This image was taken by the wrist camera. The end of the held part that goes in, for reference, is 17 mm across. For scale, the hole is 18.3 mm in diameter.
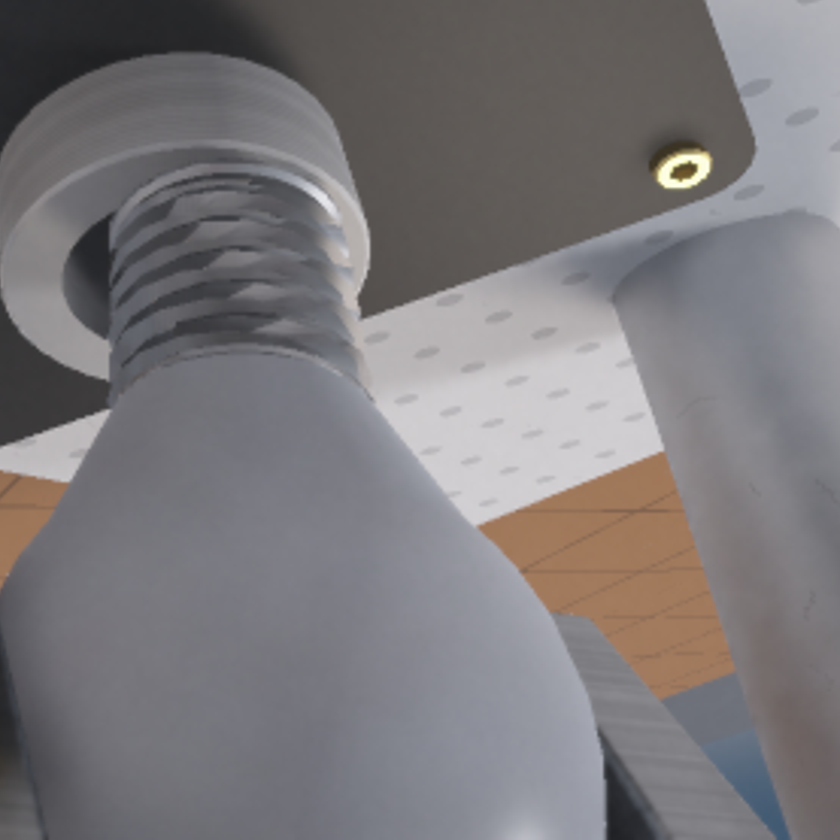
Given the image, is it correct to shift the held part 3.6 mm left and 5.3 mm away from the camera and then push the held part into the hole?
Not yet. Swing the held part's rear end 5° right and 2° toward the camera, pivoting on its leading end. Then make that move, and guide it straight in.
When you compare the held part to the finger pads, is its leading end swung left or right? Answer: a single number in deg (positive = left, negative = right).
-6
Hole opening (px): [182, 276]
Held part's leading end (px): [224, 230]
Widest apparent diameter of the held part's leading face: 218 px
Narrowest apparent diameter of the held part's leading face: 138 px
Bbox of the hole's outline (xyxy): [62, 191, 305, 352]
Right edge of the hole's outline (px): [305, 256]
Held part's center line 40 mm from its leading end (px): [272, 800]
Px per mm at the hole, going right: 13.4
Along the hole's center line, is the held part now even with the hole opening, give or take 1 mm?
Yes
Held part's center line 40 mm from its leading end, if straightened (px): [343, 785]
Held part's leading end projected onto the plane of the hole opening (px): [222, 221]
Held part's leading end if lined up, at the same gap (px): [184, 286]
